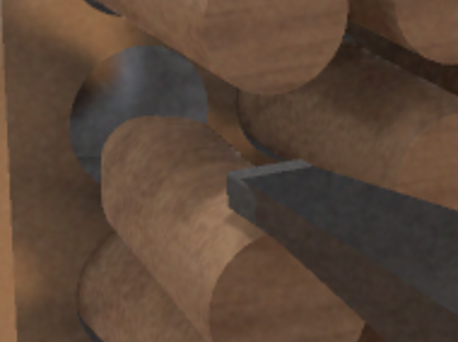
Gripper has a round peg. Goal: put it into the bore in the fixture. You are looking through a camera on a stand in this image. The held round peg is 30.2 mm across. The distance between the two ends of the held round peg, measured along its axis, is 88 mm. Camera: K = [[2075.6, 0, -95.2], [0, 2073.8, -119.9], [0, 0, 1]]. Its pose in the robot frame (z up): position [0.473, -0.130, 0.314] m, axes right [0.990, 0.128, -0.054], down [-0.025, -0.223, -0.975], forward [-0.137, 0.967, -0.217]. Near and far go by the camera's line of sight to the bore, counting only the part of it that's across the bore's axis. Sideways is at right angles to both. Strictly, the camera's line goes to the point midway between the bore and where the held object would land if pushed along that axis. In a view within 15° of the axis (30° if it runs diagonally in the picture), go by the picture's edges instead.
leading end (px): (144, 159)
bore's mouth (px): (139, 118)
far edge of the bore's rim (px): (191, 157)
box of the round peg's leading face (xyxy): [100, 115, 187, 202]
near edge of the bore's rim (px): (85, 78)
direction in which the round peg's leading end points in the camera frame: [-0.18, -0.17, 0.97]
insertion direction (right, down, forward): [-0.31, -0.19, 0.93]
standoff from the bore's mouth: 1.5 mm
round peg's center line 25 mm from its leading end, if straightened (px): (194, 197)
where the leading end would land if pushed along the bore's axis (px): (141, 157)
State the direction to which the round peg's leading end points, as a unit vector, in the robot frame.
[-0.31, 0.95, -0.03]
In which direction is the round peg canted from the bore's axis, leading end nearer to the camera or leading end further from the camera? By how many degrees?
further, 7°
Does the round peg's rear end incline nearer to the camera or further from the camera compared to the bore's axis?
nearer
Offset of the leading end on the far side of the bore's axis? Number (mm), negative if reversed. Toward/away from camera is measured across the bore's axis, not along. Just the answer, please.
+6.2
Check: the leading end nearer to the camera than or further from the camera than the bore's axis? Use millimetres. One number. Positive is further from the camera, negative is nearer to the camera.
+6.2
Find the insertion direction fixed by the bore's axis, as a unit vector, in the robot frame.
[-0.43, 0.90, 0.00]
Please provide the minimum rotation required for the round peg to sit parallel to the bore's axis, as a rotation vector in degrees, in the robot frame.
[2, 1, 7]
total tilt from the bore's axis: 8°
